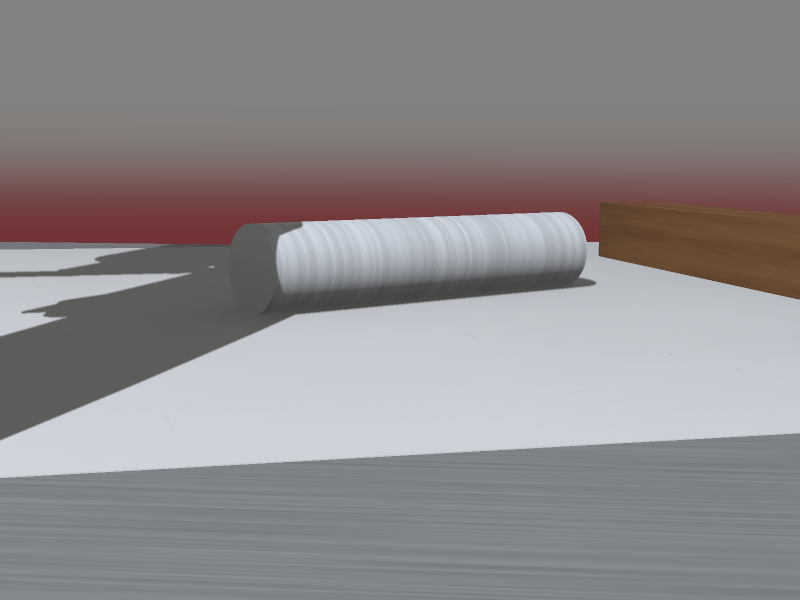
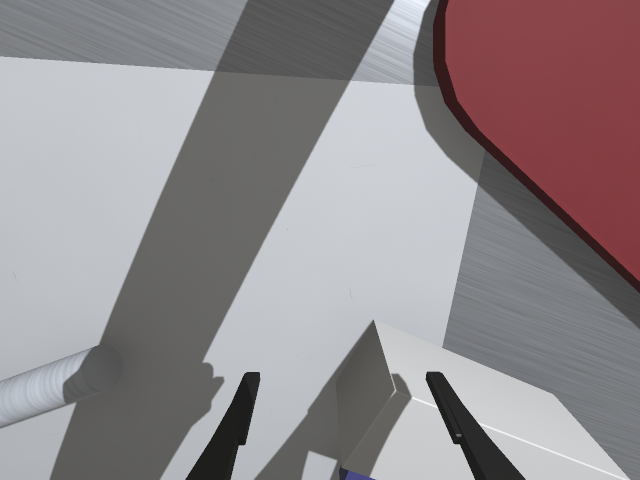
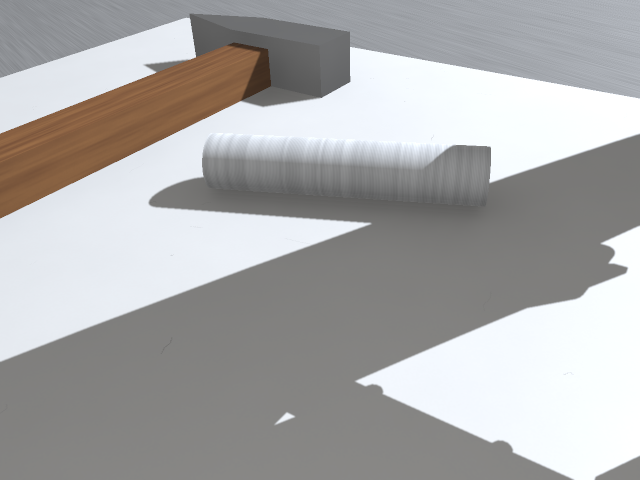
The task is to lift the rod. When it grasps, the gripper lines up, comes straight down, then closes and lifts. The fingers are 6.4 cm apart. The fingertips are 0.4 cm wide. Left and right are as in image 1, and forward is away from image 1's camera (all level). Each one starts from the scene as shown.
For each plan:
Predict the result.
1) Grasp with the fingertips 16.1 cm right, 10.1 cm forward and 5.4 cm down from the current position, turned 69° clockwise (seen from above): It's held firmly, and lifts cleanly.
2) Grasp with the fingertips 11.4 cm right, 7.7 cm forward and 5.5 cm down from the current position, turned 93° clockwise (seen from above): It slips out as the fingers close.
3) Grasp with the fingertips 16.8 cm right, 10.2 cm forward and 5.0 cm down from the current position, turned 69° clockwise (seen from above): It's held firmly, and lifts cleanly.
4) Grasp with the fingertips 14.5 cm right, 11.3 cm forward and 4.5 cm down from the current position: A finger hits the rod on the way in.
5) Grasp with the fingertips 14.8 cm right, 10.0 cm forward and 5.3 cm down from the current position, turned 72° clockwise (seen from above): It's held firmly, and lifts cleanly.
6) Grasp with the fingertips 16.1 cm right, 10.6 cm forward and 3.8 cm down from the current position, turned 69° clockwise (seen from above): It slips out of the fingers as they lift.
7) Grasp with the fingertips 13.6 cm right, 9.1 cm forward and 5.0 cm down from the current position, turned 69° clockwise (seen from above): It's held firmly, and lifts cleanly.
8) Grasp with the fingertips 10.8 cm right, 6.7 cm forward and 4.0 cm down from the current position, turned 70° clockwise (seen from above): The fingers miss it, and close on air.
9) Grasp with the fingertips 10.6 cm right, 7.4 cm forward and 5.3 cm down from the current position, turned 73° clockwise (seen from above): The fingers miss it, and close on air.
